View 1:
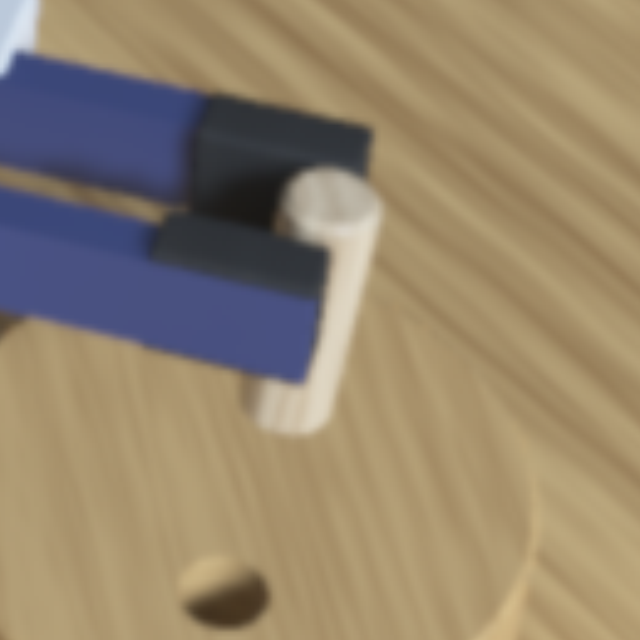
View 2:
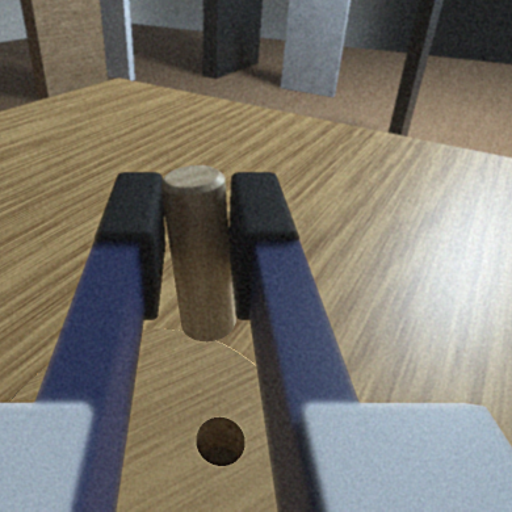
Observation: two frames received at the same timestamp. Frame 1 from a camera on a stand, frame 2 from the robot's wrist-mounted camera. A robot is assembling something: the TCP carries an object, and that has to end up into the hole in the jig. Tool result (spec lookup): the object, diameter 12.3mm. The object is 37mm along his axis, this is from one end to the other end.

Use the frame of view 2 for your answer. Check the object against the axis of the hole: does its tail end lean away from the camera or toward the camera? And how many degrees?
away, 3°
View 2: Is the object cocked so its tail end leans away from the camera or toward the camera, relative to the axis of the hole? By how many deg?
away, 3°
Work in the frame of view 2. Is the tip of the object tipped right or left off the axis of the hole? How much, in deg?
right, 6°
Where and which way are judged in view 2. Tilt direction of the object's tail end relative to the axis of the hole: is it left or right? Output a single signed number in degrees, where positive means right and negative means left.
-6
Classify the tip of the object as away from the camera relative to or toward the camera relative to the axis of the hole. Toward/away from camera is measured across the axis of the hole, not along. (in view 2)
away
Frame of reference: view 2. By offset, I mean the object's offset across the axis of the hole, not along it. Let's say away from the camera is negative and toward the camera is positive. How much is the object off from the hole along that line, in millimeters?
-4.1 mm
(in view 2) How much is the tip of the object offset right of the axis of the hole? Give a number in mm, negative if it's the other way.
-3.8
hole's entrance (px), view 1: (223, 593)
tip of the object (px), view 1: (283, 406)
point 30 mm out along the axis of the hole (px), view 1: (239, 454)
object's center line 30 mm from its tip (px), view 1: (324, 237)
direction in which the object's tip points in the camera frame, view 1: [-0.06, 0.72, 0.69]
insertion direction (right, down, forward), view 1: [0.04, 0.68, 0.74]
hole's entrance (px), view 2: (220, 440)
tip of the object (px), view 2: (208, 324)
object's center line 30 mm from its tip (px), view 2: (195, 207)
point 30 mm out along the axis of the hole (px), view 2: (224, 362)
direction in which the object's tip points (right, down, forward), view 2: [0.10, 0.89, 0.44]
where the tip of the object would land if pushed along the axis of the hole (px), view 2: (206, 424)
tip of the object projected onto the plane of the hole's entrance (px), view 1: (260, 582)
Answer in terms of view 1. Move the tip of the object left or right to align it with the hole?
left
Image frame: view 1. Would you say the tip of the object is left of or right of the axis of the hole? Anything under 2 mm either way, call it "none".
right
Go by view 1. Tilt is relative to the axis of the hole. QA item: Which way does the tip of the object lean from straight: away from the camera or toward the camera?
The tip leans 5° toward the camera.
